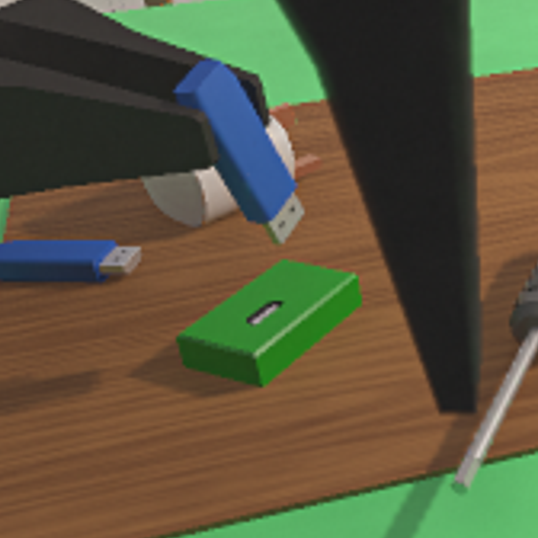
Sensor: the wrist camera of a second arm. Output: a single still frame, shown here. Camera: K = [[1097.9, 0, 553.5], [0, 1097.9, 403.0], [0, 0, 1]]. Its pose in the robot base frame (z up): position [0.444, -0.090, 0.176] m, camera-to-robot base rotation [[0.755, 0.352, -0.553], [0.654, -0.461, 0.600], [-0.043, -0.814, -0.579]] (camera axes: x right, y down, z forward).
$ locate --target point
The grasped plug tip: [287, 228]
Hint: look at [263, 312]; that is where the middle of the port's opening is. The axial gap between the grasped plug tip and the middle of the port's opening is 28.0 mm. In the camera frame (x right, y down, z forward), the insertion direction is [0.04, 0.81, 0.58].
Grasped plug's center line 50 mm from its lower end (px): [197, 77]
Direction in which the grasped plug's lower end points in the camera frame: [0.28, 0.65, 0.71]
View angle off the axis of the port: 61°
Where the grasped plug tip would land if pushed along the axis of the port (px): [304, 313]
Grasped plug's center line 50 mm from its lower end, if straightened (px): [251, 52]
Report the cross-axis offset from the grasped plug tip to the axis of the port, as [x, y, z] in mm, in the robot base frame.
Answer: [-10.9, -7.0, 0.0]
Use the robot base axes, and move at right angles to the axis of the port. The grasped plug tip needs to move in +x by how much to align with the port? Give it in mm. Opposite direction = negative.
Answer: -11
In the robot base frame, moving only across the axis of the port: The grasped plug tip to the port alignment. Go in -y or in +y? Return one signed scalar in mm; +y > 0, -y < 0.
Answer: -7
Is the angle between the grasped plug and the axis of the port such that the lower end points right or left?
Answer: Right
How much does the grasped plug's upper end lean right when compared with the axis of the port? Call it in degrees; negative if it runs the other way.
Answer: -17
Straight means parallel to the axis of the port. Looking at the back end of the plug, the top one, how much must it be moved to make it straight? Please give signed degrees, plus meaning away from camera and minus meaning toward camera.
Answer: +8°
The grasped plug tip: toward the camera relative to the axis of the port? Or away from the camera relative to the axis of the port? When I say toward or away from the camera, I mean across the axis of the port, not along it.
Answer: Toward
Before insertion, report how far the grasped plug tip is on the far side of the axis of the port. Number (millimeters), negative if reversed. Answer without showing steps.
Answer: -6
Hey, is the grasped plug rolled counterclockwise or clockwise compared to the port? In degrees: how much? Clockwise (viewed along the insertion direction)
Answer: Can't tell exactly from this view: probably between 14° clockwise and 16° counterclockwise. A closer look or another angle would help.
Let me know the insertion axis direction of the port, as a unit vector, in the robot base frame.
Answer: [0.00, 0.00, -1.00]
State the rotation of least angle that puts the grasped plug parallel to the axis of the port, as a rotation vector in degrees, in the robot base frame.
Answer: [-18, 3, 0]
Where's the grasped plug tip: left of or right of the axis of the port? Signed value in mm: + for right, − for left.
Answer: 12
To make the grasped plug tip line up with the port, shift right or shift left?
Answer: Left
